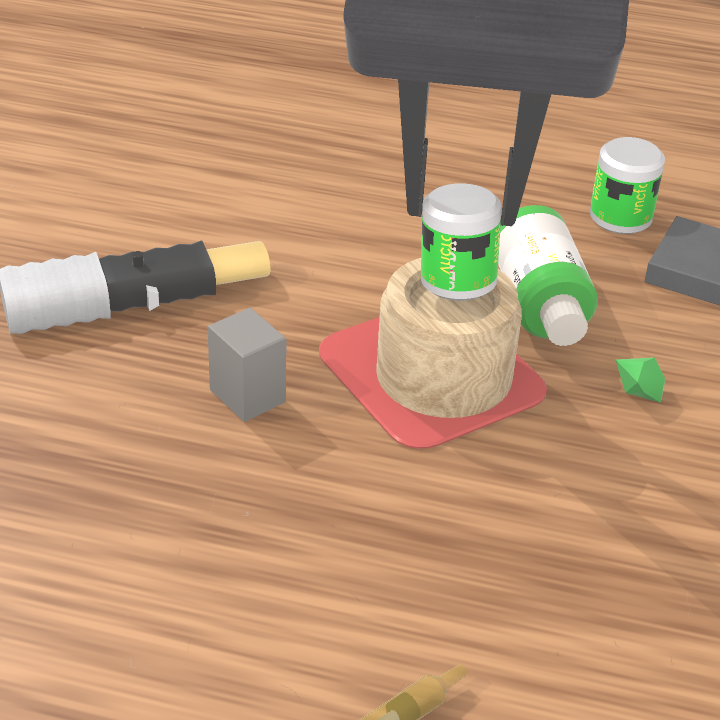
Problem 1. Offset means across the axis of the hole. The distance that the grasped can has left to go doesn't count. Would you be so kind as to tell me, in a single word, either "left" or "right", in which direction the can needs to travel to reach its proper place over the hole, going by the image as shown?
left
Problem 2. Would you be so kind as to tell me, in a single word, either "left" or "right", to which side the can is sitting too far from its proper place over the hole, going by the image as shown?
right
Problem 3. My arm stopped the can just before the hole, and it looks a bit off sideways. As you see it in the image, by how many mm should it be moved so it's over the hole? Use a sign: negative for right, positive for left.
+1.9 mm
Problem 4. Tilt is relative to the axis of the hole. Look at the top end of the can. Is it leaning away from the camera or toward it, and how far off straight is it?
Away from the camera, 5 degrees
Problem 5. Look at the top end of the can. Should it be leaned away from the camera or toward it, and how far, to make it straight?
Toward the camera, 5 degrees
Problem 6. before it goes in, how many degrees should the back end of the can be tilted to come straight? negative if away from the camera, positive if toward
+5°
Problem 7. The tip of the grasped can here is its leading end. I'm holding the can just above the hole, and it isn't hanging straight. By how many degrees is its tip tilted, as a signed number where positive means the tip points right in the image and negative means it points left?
3°
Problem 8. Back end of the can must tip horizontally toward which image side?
Right
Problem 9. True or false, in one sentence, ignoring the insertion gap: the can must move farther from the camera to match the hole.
False, it must not move farther from the camera.
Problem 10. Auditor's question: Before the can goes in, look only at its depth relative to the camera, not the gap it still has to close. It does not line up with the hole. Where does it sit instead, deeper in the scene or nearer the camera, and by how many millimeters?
Deeper in the scene, 4.2 mm
